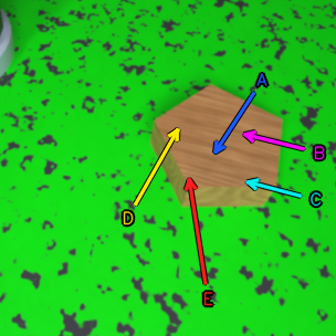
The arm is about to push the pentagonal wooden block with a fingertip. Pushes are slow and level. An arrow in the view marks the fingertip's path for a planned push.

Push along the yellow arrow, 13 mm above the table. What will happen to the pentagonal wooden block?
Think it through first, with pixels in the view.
The push goes from [135, 204] to [177, 130].
In the view, it goes mostly up.
The center of mass is at [217, 148].
The push's line passes left of the center of mass.
Pushing up, left of the center of mass, turns it clockwise.
Answer: It slides, and turns clockwise by about 30° (seen from above).
